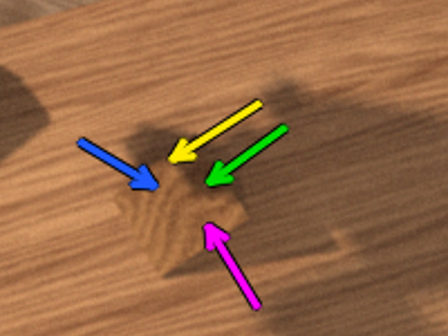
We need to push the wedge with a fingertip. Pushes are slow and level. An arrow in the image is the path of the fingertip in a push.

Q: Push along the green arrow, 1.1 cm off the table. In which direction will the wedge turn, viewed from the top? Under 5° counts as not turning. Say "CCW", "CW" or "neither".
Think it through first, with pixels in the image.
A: The push goes from (284, 128) to (210, 182).
In the image, it goes mostly left.
The center of mass is at (191, 199).
The push's line passes through the center of mass.
Pushing left, through the center of mass, slides it with almost no turn.
Answer: neither
